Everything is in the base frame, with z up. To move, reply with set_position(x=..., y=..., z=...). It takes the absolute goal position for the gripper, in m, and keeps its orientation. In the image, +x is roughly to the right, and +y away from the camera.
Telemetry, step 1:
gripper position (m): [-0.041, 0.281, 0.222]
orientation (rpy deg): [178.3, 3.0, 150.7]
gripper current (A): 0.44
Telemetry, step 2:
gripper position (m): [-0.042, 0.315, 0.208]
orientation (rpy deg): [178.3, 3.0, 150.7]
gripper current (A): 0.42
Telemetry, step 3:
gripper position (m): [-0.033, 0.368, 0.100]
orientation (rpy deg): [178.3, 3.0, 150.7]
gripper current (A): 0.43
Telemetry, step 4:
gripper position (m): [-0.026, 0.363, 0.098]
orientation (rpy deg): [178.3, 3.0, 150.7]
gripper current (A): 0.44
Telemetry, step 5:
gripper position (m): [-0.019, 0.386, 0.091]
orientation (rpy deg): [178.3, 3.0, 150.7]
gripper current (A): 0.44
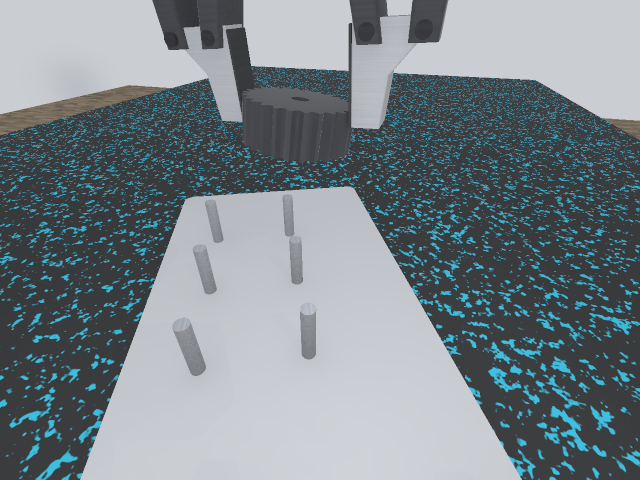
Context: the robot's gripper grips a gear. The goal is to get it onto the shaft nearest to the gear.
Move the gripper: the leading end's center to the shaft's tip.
set_position(x=-0.021, y=0.386, z=0.046)

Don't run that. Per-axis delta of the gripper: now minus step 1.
[0.022, 0.105, -0.131]
